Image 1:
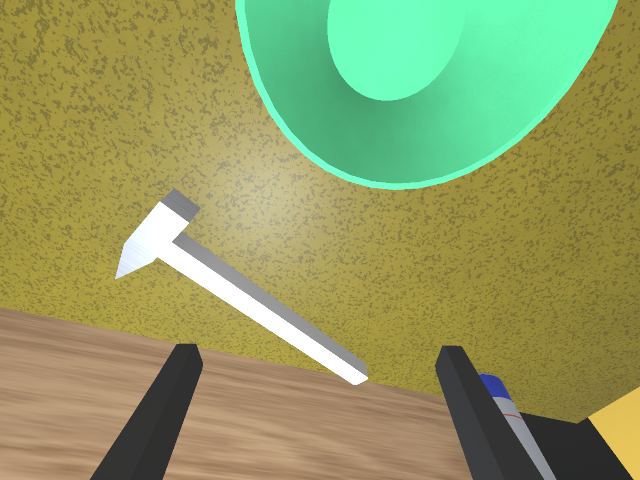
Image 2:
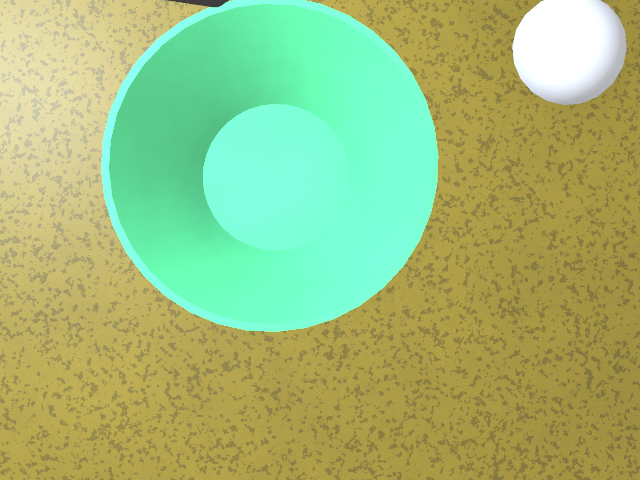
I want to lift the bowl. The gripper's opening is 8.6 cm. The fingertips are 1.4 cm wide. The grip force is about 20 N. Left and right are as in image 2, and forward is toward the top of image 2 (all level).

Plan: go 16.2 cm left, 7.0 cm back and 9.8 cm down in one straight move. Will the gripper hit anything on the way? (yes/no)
no
